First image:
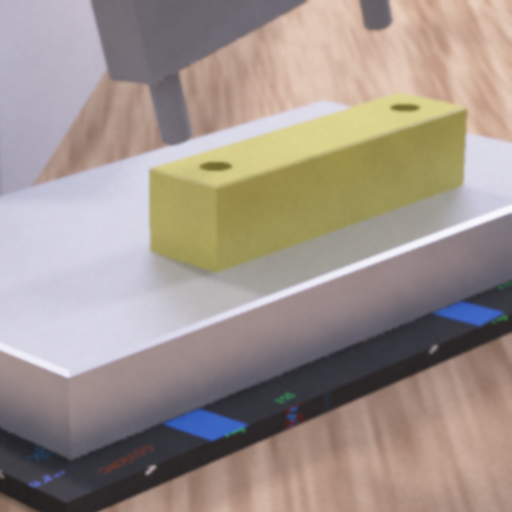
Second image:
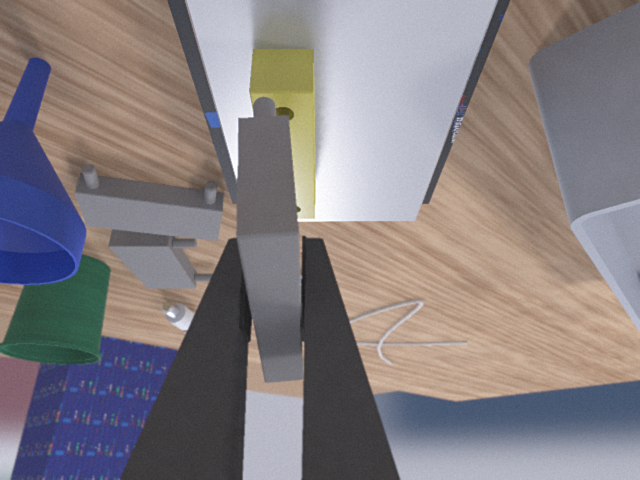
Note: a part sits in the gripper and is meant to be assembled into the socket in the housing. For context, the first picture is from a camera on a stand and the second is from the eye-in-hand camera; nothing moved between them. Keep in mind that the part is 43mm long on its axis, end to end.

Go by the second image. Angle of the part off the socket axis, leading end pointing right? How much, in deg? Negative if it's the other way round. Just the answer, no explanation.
-4.4
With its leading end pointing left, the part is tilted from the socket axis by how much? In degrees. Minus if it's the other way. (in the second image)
4.4
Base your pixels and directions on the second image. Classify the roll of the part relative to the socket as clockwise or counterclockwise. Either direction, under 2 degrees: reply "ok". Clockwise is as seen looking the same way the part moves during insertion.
ok
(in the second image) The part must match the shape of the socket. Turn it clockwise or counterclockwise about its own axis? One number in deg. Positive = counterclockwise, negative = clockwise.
1.5
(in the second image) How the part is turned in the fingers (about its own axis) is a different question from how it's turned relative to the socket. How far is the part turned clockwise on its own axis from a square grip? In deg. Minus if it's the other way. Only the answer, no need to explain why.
1.0
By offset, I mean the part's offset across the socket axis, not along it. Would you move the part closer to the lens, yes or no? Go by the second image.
No
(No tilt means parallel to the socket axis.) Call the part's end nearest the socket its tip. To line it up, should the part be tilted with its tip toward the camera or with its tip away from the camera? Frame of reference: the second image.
Tilt it 12.2° with its tip toward the camera.
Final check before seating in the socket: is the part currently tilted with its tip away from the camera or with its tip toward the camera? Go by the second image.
It is tilted with its tip 12.2° away from the camera.
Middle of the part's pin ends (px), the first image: (282, 81)
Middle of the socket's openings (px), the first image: (314, 135)
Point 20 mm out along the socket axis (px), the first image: (316, 18)
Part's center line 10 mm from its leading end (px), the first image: (269, 23)
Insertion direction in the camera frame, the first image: [0.04, 0.92, 0.39]
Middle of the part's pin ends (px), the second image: (271, 181)
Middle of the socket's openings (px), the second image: (288, 169)
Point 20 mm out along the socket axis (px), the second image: (286, 228)
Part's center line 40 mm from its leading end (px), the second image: (277, 315)
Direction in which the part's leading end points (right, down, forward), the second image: [-0.10, -0.78, 0.62]
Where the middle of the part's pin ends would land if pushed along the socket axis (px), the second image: (273, 143)
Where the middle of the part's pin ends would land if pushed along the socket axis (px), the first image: (281, 155)
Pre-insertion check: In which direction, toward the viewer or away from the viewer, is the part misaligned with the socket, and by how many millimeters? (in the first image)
Toward the viewer, 11.4 mm
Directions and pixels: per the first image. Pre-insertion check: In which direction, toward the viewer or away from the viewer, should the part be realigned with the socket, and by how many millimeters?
Away from the viewer, 11.4 mm
